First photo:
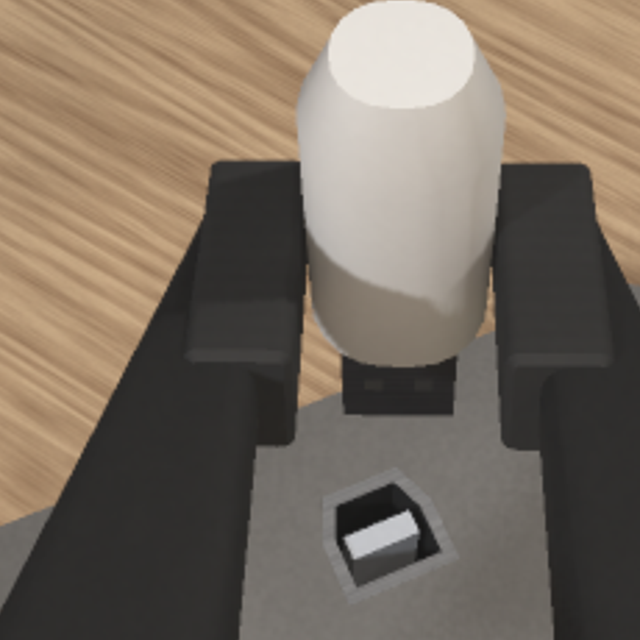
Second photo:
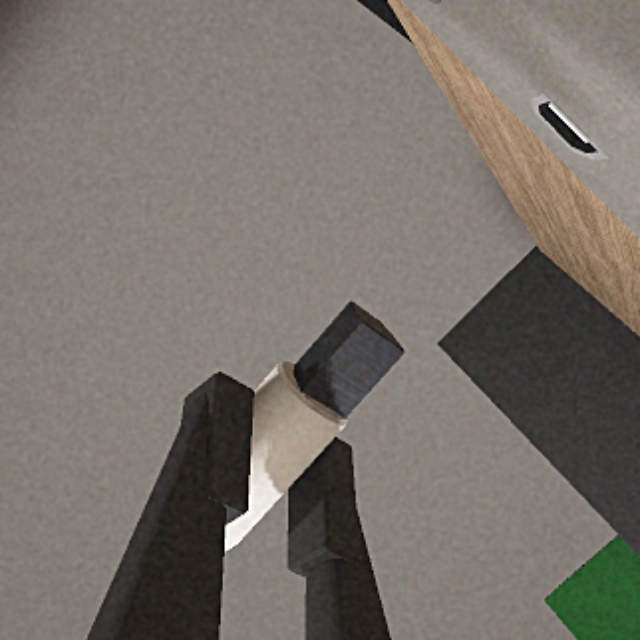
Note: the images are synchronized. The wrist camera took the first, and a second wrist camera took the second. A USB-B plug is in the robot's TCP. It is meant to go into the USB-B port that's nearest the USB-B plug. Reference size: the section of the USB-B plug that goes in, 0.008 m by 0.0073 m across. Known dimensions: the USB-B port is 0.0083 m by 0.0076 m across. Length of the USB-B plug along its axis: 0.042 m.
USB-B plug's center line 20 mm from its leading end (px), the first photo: (399, 242)
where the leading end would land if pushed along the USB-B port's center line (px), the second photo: (564, 128)
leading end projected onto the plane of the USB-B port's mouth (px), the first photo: (381, 530)
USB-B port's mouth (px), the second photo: (564, 128)
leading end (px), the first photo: (398, 370)
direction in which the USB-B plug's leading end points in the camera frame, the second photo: [0.64, -0.74, -0.20]
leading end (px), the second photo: (375, 323)
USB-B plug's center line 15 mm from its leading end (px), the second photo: (301, 406)
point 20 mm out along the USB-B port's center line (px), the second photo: (445, 250)
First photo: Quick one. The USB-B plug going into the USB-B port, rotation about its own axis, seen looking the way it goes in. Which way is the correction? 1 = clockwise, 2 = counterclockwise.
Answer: 2
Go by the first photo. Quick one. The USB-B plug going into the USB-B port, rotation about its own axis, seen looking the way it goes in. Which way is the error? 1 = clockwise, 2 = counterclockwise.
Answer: 1
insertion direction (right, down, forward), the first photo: [-0.03, 0.58, 0.81]
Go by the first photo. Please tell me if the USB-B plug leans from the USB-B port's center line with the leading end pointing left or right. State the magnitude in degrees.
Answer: right, 2°
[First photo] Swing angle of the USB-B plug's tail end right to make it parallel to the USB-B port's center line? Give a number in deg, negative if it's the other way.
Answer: 2
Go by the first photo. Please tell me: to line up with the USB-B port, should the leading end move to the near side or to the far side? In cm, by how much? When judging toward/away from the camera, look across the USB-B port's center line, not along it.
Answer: near side, 0.01 cm
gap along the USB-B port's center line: 3.27 cm
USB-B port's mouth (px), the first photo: (381, 531)
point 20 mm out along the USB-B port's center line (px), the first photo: (391, 441)
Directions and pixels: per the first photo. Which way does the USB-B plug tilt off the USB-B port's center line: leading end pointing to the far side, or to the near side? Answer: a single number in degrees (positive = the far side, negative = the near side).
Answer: 1
